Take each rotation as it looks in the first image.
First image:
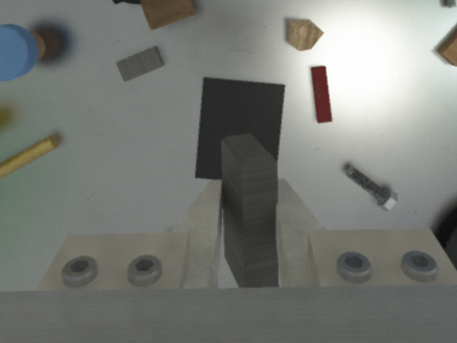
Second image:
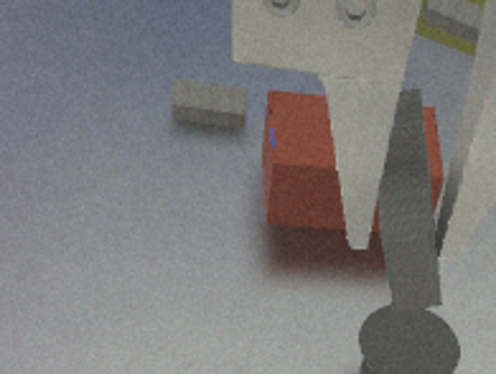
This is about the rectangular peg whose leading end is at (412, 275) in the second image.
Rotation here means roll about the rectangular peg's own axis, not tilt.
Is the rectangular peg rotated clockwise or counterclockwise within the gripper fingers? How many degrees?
17.9° counterclockwise

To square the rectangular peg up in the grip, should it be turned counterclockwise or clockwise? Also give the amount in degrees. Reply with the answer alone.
17.9° clockwise

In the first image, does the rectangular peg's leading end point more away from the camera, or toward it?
toward
